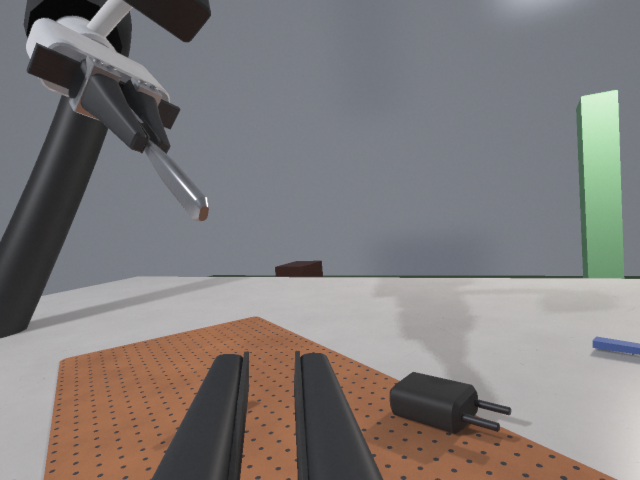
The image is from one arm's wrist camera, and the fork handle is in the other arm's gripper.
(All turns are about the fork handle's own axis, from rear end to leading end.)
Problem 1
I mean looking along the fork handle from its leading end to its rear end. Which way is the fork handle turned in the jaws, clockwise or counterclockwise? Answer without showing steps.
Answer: counterclockwise
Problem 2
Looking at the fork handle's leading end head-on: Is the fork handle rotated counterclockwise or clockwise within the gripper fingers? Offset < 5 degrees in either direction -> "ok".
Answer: counterclockwise
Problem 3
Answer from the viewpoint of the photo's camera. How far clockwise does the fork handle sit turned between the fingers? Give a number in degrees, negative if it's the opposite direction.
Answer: -17.8
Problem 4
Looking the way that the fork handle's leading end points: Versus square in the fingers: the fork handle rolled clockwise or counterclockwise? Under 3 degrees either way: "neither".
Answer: clockwise
